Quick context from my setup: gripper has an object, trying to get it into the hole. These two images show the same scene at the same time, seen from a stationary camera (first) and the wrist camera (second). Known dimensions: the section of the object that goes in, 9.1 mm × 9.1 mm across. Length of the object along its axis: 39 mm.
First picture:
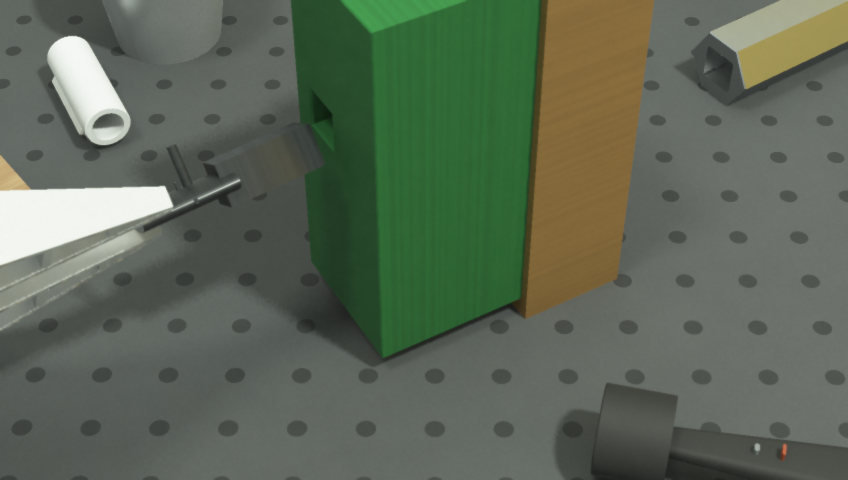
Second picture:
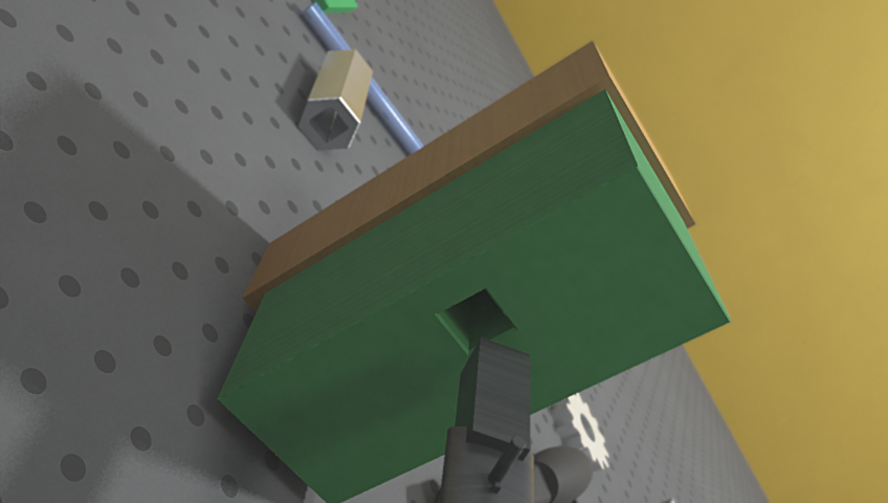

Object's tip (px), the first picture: (310,142)
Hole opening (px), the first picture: (321,119)
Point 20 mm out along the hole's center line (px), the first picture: (233,151)
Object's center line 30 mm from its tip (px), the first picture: (176,203)
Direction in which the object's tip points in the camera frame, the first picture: [0.85, -0.42, 0.32]
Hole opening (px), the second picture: (476,322)
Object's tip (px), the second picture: (494,362)
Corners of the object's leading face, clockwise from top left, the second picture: (481,337), (528,353), (508,387), (462,371)
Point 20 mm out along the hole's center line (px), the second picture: (475,399)
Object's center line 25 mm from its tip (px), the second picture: (488,480)
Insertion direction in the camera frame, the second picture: [0.05, -0.50, 0.86]
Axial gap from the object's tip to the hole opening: 5 mm
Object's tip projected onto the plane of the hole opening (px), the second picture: (494,343)
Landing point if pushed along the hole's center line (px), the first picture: (334,134)

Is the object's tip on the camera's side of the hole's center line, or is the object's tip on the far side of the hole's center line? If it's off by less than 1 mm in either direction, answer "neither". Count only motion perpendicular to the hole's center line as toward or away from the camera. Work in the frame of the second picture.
Far side

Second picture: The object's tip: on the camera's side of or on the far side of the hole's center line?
Far side

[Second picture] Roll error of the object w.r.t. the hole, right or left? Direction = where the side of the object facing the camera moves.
Left

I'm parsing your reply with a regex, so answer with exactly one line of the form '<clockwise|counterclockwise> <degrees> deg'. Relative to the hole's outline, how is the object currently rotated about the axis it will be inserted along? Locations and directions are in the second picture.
counterclockwise 34 deg

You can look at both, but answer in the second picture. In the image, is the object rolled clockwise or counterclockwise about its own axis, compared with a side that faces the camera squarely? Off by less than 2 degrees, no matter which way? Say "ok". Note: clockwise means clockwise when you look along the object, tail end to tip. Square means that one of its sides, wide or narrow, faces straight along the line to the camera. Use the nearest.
Clockwise

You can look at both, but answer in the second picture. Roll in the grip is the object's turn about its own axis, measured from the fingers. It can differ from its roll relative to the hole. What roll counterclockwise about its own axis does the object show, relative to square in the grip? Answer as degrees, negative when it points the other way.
-24

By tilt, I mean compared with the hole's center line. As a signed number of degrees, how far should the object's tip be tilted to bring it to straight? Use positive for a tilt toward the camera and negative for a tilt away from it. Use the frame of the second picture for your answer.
-3°

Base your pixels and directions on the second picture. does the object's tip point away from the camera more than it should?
no
